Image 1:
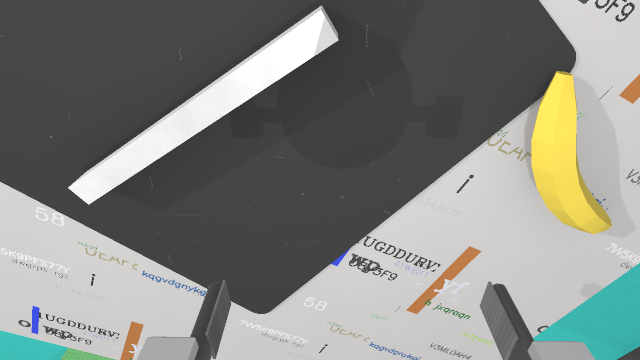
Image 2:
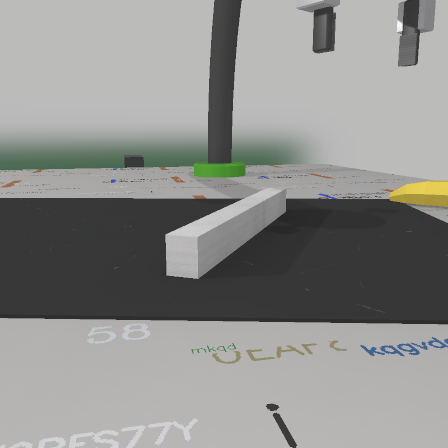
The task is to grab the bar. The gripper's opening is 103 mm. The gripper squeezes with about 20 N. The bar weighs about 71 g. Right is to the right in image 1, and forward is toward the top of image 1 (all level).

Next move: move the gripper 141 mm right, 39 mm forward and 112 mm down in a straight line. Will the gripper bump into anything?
No.
